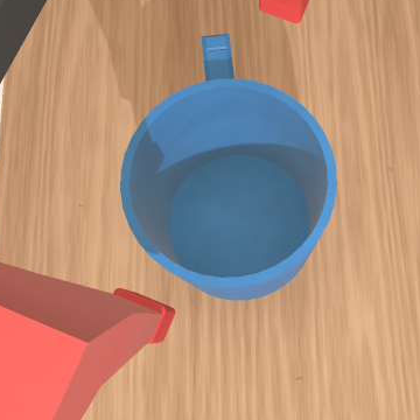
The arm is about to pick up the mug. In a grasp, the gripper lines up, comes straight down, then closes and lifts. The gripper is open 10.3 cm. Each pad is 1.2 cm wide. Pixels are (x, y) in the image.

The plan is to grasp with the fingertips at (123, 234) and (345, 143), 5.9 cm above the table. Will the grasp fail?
No.
